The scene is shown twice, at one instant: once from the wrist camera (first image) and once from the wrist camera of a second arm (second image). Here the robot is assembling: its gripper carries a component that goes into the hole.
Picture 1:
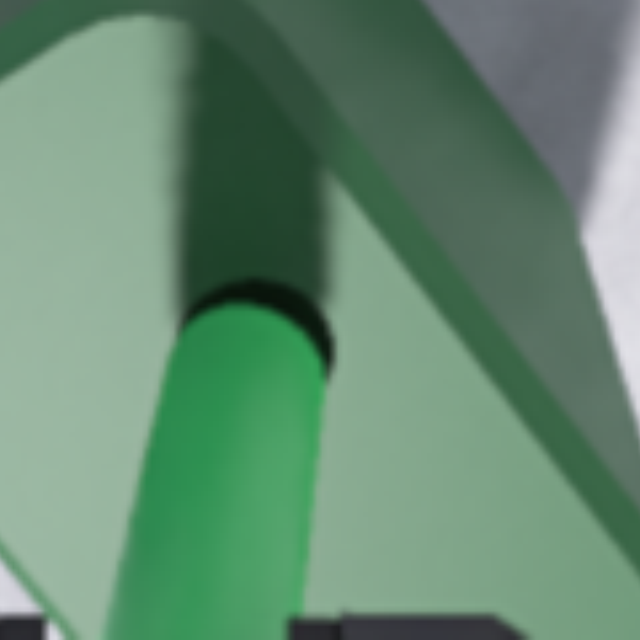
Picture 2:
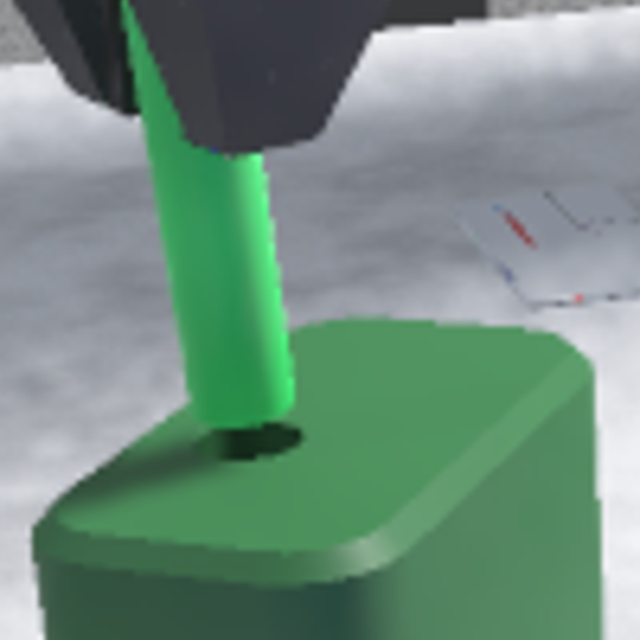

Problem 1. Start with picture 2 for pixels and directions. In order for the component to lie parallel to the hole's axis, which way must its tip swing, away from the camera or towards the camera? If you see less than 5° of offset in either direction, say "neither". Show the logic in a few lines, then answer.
Tip at (242, 401)
10 mm back along its center line: (222, 270)
If it were straight, that would be at (228, 261)
The difference has a component of 6.6 px towards the camera
At about 4.27 px/mm, that's 6.6 / 4.27 = 1.5 mm
Its back end leans asin(1.5 / 10) = 9° that way, so its tip points away from the camera
=> Towards
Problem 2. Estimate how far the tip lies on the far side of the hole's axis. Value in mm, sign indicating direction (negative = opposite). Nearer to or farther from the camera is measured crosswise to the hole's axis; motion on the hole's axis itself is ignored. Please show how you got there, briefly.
Picture 2: tip at (242, 401), hole at (249, 440)
Picture 1: tip at (244, 384), hole at (254, 351)
Let g be the gap along the axis, d the offset away from picture 2's camera, and s the offset to the right in picture 2
s ≈ -0.3 mm
In picture 2 it looks 2.7 mm out along the axis: 0.94 g + 0.34 d = 2.7
In picture 1 it looks -0.5 mm across the axis (right is positive): 0.87 d - 0.48 s = -0.5
Solving: g = 3.1 mm, d = -0.7 mm
=> -0.7
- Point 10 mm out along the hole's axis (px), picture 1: (262, 500)
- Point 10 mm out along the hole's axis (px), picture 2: (235, 303)
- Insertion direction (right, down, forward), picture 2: [0.06, 0.90, 0.43]
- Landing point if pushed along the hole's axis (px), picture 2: (246, 444)
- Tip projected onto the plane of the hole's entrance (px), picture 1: (242, 341)
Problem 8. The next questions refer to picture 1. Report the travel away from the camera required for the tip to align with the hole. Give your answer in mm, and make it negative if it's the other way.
0.6
